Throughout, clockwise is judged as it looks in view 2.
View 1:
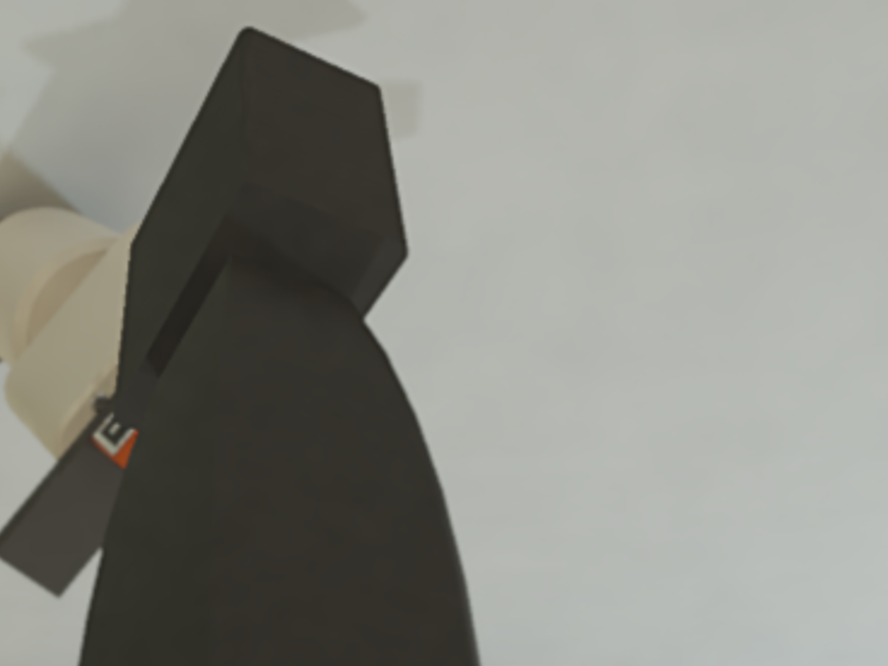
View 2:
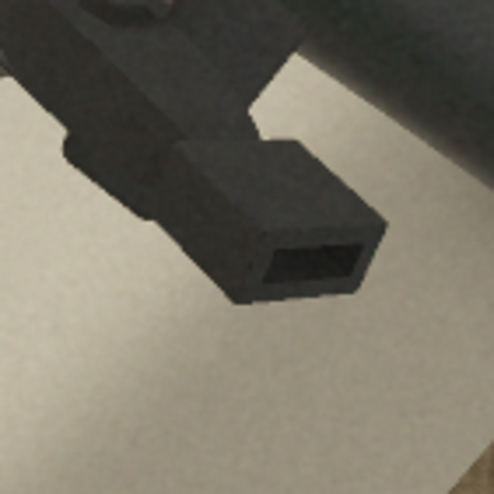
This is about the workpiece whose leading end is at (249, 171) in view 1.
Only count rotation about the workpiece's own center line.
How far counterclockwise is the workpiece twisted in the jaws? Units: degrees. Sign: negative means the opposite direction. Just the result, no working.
27
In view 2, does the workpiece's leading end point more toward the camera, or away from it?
toward
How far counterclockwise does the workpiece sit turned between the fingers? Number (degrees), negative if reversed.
27
